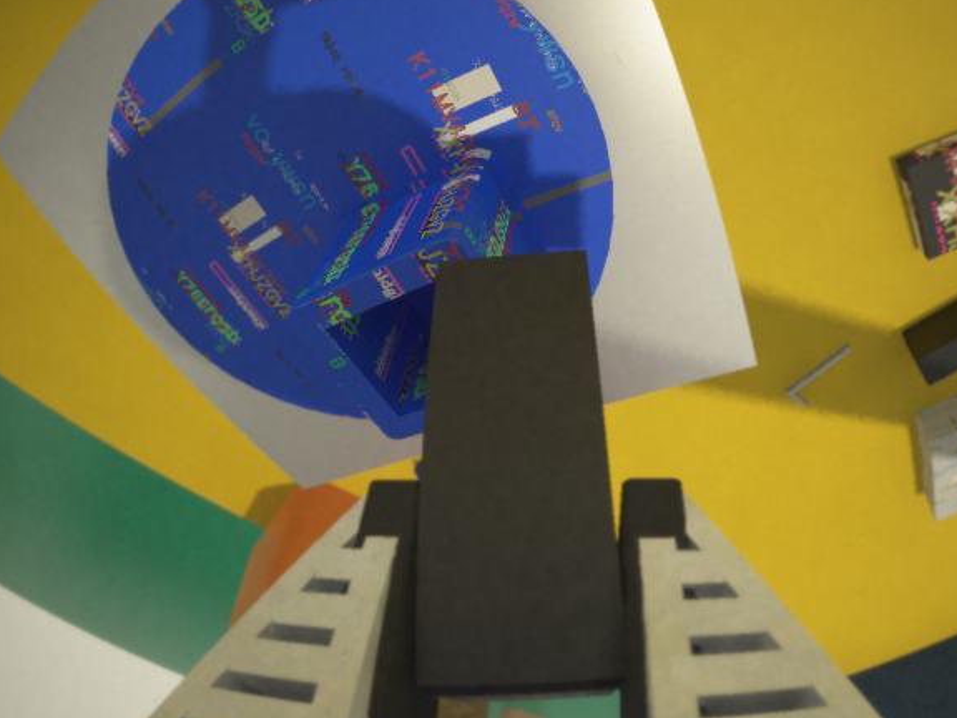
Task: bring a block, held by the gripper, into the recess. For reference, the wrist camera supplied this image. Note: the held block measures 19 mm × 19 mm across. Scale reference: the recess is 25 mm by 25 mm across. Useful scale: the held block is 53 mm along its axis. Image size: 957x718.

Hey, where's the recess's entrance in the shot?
[416, 355]

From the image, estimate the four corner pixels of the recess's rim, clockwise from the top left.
[325, 329], [440, 278], [507, 382], [398, 417]

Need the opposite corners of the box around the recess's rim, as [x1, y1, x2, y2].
[325, 278, 507, 417]

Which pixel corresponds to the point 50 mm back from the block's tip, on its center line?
[529, 673]

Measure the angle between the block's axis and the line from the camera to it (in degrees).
48 degrees

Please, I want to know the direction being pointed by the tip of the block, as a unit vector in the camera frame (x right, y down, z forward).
[-0.07, -0.90, 0.44]

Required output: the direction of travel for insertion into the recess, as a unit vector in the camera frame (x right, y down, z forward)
[0.01, -0.77, 0.64]

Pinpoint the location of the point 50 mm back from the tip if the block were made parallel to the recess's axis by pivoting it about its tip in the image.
[477, 645]

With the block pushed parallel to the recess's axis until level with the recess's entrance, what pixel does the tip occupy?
[524, 258]

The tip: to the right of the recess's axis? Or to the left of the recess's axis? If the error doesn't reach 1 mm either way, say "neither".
right

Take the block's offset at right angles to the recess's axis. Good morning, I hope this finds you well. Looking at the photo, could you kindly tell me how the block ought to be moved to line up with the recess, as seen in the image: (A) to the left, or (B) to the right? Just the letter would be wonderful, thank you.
A

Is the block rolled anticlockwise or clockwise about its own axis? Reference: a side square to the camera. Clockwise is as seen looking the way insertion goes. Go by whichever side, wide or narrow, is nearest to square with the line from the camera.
anticlockwise

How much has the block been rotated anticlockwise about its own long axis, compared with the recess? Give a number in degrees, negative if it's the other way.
-20

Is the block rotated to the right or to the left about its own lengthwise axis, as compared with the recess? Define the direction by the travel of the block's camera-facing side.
right

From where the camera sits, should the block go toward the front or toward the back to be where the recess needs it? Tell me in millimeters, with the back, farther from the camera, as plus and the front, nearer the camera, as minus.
+25.2 mm

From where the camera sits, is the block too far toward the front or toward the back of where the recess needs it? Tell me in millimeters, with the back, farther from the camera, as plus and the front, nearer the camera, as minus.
-25.2 mm

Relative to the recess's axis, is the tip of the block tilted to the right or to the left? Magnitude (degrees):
left, 8 degrees

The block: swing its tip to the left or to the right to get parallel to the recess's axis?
right

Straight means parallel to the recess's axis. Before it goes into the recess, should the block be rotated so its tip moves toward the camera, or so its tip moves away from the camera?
It should be rotated so its tip moves away from the camera.

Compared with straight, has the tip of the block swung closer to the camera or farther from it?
closer
